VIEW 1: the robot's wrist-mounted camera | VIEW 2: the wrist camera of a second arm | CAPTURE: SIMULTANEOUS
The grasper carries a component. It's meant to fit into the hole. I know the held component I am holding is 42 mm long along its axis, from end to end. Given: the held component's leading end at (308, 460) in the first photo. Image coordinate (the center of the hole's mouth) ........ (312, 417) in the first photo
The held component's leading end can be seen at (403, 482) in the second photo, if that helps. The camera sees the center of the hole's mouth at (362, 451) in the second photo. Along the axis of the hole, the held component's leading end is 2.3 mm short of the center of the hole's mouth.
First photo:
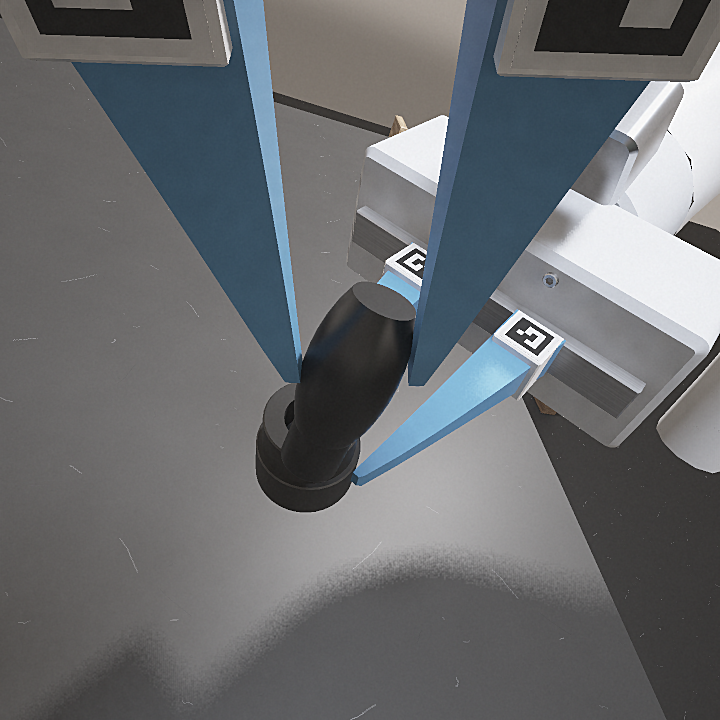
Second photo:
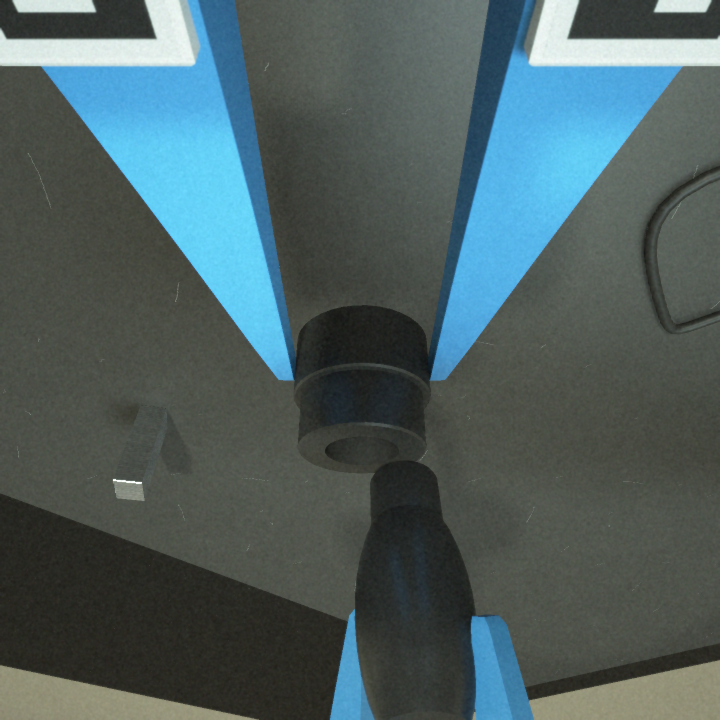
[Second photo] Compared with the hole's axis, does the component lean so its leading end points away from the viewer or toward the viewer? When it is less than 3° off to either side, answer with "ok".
Away

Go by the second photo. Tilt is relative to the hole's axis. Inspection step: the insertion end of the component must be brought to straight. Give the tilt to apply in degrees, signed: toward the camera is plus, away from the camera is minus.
20°

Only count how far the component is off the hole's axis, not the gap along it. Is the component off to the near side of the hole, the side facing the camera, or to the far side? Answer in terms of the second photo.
far

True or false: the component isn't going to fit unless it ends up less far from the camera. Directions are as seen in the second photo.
True

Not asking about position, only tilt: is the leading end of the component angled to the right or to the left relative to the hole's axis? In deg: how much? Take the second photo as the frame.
Left, 1°
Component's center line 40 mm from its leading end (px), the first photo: (379, 311)
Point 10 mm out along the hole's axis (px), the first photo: (316, 392)
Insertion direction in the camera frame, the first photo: [-0.15, 0.64, 0.75]
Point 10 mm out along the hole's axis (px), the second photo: (361, 505)
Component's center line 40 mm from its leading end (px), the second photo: (422, 708)
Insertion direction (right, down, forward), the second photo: [0.00, -0.85, 0.52]
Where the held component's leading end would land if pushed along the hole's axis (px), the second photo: (403, 470)
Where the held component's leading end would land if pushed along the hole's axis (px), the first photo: (308, 465)
